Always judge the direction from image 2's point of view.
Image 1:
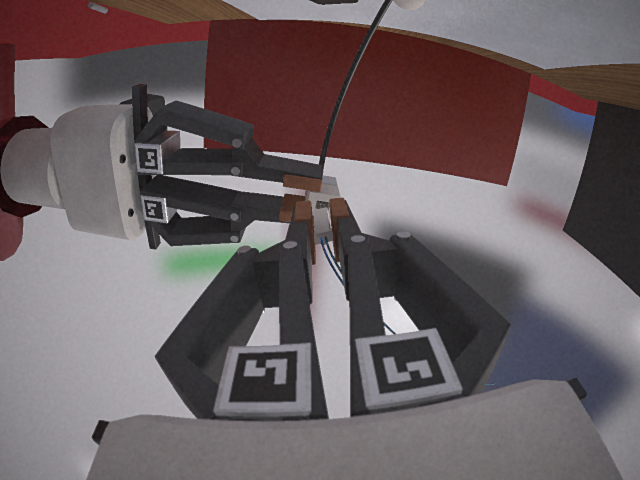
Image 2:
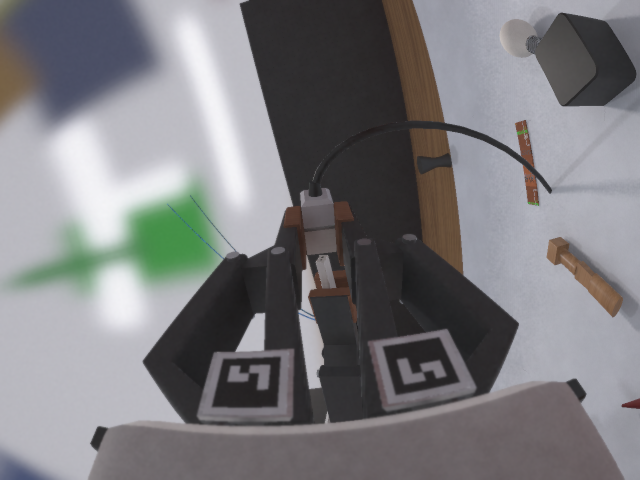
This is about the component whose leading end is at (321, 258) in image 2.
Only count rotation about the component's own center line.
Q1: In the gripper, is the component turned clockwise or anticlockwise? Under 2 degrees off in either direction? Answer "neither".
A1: Clockwise

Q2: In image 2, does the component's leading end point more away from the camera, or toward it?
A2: Toward

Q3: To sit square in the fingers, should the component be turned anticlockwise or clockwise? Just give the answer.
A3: Anticlockwise
